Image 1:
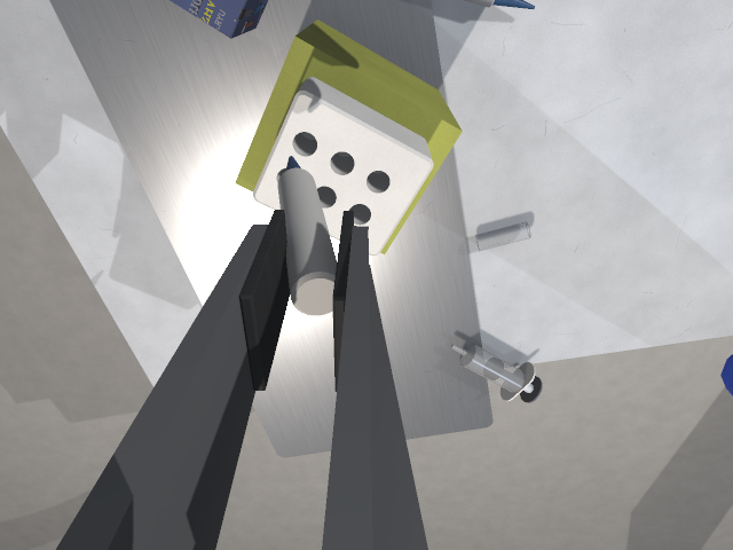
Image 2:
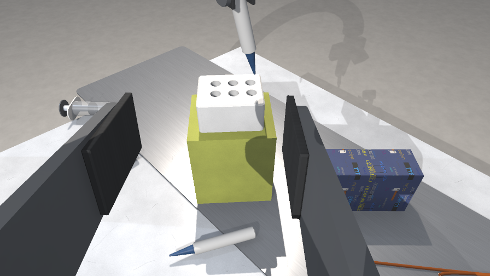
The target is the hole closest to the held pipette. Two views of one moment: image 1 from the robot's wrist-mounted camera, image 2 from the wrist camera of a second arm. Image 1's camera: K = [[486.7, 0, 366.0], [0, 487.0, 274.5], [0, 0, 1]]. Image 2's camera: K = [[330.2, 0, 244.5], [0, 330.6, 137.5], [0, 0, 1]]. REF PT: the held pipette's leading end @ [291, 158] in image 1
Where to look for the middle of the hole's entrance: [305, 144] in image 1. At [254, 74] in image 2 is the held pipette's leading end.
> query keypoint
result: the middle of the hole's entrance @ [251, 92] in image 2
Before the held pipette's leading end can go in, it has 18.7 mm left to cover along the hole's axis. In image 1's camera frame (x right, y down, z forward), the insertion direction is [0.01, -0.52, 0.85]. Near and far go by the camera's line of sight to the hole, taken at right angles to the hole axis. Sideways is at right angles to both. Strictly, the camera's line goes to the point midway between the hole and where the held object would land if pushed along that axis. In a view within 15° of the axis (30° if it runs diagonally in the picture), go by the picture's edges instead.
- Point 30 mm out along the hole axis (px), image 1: [294, 170]
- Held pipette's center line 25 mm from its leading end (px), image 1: [296, 186]
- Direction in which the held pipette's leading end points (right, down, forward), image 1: [-0.19, -0.55, 0.81]
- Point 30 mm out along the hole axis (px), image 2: [251, 62]
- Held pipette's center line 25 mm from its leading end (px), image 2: [249, 49]
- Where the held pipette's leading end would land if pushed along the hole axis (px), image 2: [254, 92]
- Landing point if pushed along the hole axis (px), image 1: [298, 142]
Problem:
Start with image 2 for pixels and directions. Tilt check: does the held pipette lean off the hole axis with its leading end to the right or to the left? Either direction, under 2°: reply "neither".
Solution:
Right
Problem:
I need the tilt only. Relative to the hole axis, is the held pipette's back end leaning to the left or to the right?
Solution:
Left
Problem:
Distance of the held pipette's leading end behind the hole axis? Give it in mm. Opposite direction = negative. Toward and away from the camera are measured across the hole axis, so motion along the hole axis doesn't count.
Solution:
+1.0
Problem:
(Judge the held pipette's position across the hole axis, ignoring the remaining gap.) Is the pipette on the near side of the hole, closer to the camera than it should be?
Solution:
No
